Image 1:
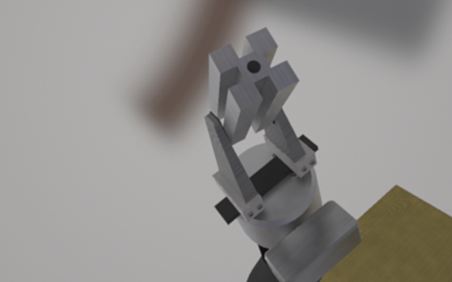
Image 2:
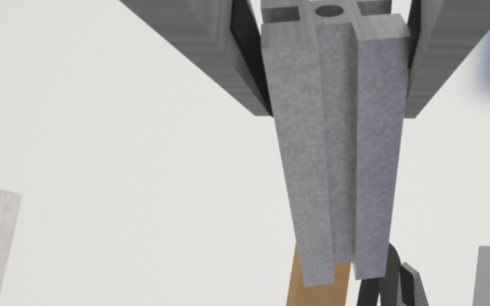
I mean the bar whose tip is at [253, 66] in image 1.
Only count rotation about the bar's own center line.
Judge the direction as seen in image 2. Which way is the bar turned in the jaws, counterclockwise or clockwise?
Counterclockwise
